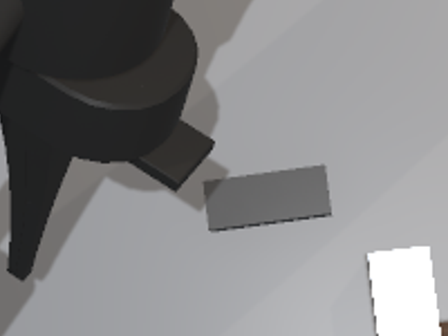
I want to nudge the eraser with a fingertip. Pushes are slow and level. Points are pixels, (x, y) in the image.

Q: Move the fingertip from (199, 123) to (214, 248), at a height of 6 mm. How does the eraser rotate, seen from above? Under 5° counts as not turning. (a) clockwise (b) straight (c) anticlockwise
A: c
